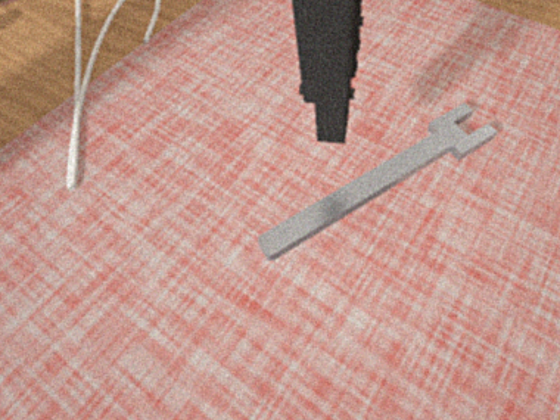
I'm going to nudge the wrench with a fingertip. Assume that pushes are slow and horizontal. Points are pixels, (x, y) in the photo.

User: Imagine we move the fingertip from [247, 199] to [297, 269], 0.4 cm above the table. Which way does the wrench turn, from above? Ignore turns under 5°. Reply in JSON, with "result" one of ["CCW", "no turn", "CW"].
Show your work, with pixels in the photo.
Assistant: In the photo, it goes mostly down.
The center of mass is at [391, 173].
The push's line passes left of the center of mass.
Pushing down, left of the center of mass, turns it counterclockwise.
Answer: {"result": "CCW"}
